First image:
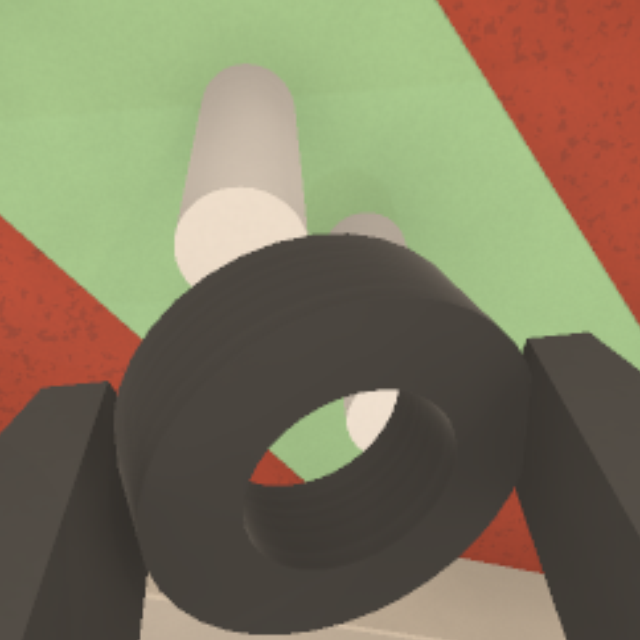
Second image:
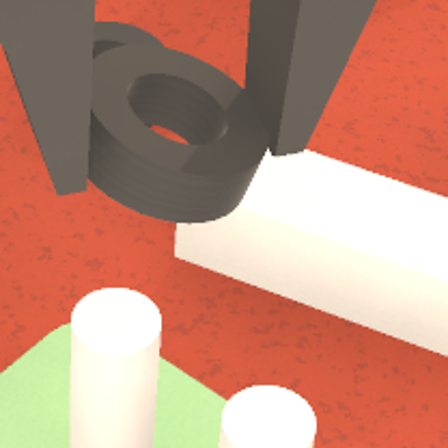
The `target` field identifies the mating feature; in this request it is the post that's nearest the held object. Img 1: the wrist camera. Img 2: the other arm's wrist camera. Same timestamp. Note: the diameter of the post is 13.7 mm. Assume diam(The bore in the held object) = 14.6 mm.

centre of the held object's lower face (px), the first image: (306, 406)
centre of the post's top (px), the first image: (242, 250)
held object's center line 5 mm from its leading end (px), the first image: (332, 449)
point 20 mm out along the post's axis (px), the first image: (237, 361)
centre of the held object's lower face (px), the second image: (155, 157)
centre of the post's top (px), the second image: (116, 320)
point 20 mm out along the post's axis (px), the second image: (120, 225)
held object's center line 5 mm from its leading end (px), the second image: (168, 129)
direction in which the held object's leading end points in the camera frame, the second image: [-0.32, 0.64, 0.70]
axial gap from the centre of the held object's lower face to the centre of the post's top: 29.7 mm
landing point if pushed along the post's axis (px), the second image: (147, 303)
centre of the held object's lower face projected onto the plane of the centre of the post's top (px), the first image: (293, 226)
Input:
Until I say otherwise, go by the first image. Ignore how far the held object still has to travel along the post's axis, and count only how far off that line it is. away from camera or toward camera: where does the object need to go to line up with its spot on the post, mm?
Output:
away from camera, 2.8 mm
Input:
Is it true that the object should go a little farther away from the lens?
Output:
Yes
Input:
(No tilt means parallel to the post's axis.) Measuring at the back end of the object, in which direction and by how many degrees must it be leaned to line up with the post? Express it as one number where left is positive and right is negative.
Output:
+18°
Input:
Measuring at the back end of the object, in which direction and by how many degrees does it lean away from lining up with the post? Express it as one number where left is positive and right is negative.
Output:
-18°
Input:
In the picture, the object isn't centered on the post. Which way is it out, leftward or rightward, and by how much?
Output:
Rightward, 5.2 mm
